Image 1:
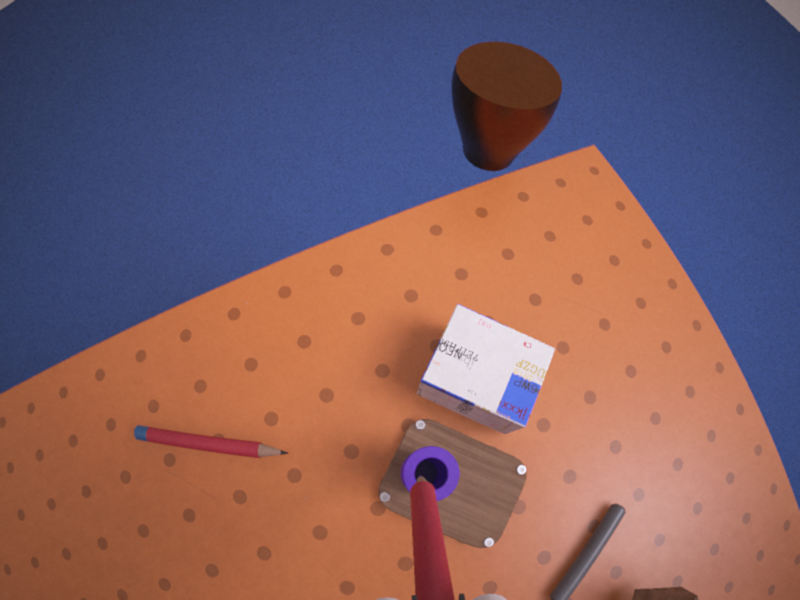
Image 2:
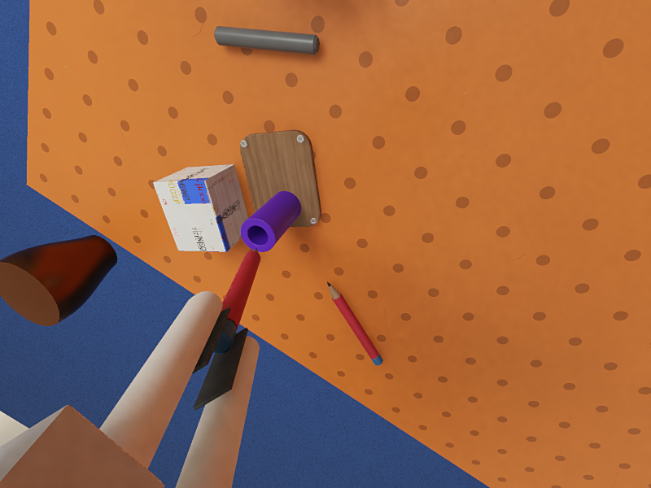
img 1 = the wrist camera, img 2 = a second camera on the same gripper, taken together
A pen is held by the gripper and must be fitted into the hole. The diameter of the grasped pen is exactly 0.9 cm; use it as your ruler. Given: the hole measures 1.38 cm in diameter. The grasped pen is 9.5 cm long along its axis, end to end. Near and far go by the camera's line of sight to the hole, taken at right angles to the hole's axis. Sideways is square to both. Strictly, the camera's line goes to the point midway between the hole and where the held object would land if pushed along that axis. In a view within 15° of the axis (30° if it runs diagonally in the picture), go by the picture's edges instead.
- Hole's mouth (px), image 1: [431, 473]
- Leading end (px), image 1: [420, 475]
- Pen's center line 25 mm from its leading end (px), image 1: [423, 503]
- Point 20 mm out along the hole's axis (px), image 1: [436, 474]
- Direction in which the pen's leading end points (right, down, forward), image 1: [0.00, 0.00, 1.00]
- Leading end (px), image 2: [256, 249]
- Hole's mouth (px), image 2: [257, 235]
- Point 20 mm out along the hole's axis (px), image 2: [242, 251]
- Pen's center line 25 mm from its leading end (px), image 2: [250, 264]
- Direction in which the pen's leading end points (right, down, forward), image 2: [-0.07, -0.31, 0.95]
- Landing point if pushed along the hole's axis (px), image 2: [262, 242]
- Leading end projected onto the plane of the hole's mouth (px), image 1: [419, 475]
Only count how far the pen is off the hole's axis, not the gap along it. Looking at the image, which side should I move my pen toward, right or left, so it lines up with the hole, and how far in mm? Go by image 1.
Right, 5.0 mm
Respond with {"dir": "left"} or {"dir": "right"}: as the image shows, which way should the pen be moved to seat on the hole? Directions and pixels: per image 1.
{"dir": "right"}
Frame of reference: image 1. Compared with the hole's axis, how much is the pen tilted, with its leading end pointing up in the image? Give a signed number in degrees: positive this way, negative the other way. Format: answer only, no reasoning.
22
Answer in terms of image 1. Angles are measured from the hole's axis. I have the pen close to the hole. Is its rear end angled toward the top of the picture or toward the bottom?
Bottom
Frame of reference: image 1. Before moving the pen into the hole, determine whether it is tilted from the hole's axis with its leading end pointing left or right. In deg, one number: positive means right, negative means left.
1
